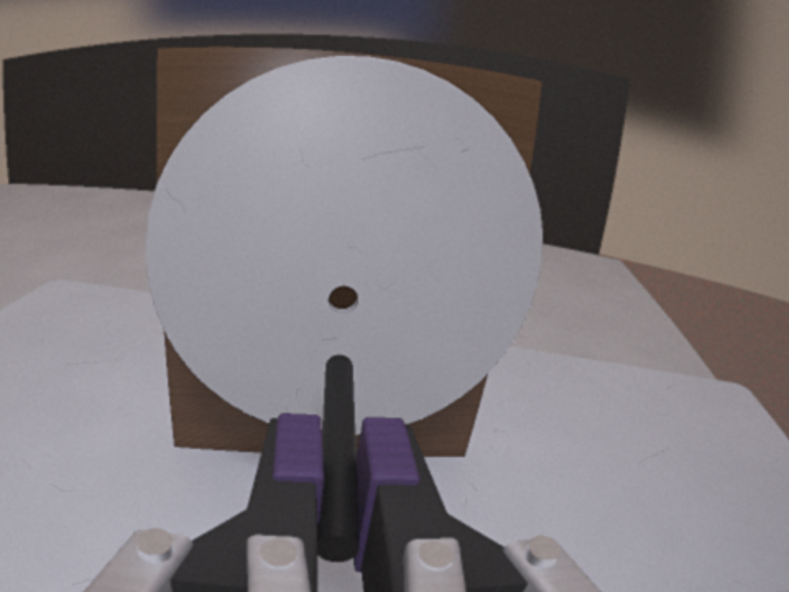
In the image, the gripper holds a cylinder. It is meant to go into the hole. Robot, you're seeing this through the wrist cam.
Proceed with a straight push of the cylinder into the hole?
No. Tilt the cylinder's back end 4° right, pivoting on its leading end. Move the cylinder 3.6 mm right and 13.0 mm towards the camera. Then push it straight in.
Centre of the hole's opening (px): (343, 299)
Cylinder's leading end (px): (339, 366)
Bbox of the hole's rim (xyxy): [328, 285, 358, 313]
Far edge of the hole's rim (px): (345, 313)
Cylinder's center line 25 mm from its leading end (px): (338, 429)
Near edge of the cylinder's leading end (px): (337, 354)
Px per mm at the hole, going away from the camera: 3.7
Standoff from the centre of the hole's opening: 9.3 mm
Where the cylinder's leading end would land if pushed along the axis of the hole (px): (336, 348)
